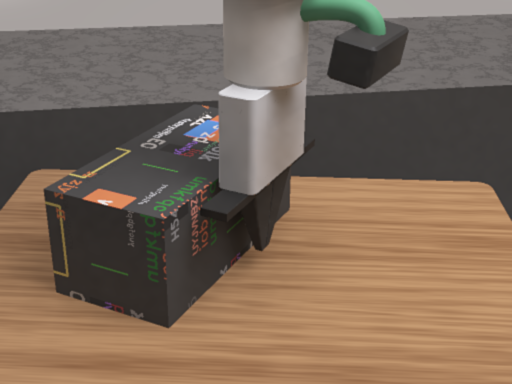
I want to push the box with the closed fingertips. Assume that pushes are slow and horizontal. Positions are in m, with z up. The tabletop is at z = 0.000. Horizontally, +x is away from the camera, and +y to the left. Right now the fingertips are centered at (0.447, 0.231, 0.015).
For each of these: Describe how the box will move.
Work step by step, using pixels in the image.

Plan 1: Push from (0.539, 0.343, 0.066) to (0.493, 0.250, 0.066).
Center of mass: (183, 200)
Path: (113, 125) to (235, 149)
Looking along the push, its line passes 0.033 m left of the center of mass.
Pushing on the left turns it clockwise.
Answer: It slides, and turns clockwise by about 35° (seen from above).
